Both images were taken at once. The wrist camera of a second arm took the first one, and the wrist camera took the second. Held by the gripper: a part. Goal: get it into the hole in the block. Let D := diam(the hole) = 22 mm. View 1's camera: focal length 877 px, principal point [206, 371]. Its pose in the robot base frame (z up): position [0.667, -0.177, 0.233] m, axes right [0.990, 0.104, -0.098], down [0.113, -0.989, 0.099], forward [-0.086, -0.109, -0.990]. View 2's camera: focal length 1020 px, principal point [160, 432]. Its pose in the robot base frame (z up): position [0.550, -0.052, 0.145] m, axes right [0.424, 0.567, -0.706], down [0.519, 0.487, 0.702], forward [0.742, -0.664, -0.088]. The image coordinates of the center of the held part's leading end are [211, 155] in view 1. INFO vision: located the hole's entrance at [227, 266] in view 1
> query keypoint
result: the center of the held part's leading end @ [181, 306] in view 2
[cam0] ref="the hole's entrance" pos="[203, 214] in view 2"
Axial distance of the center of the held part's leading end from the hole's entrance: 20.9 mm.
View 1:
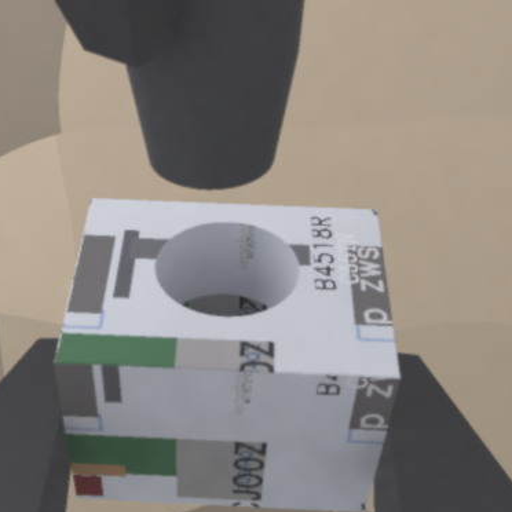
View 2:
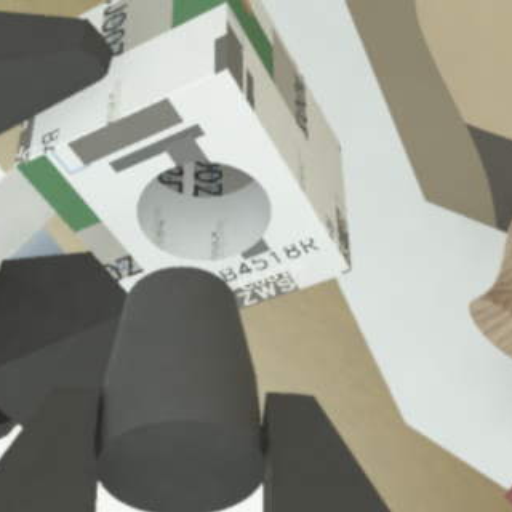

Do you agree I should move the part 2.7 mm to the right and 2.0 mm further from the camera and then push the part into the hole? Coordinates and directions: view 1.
Not yet. Tilt the part's tail end 3° nearer to the camera, pivoting on its leading end. Then make that move, and slide it straight in.
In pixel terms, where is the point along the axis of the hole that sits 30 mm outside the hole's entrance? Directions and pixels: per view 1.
[234, 85]
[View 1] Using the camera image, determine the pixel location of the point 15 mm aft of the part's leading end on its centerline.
[210, 45]
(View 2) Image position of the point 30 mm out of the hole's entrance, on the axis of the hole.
[200, 359]
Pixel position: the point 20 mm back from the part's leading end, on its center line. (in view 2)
[181, 411]
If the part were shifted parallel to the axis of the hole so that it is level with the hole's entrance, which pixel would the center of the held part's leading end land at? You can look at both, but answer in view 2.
[184, 207]
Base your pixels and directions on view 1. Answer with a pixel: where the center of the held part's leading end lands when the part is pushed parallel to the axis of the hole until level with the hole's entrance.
[209, 275]
